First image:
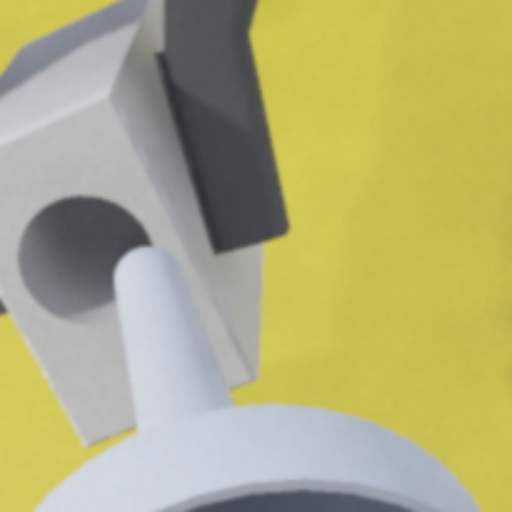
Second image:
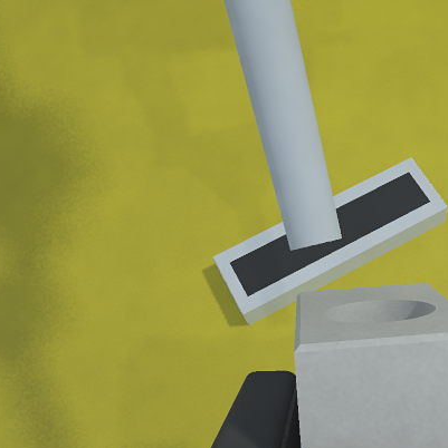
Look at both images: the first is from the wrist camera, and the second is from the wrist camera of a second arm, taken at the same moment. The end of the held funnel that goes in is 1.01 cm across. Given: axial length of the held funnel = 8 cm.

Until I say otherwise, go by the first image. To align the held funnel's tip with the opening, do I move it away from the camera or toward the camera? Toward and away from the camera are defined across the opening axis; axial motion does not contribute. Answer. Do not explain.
Away
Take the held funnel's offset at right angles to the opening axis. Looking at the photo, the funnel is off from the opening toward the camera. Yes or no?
Yes
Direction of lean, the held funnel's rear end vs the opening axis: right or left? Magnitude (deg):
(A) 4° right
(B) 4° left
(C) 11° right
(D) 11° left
C
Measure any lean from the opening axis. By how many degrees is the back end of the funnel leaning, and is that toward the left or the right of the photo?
11°, toward the right.
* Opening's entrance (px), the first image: (86, 261)
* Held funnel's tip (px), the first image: (148, 278)
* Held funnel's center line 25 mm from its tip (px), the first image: (174, 372)
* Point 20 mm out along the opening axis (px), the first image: (64, 324)
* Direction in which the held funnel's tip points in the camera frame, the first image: [-0.14, -0.41, 0.90]
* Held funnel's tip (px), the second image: (316, 244)
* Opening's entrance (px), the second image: (378, 310)
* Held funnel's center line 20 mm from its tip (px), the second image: (285, 116)
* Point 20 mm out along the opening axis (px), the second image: (371, 180)
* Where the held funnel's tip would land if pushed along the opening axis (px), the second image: (321, 312)
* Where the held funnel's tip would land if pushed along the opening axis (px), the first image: (155, 246)
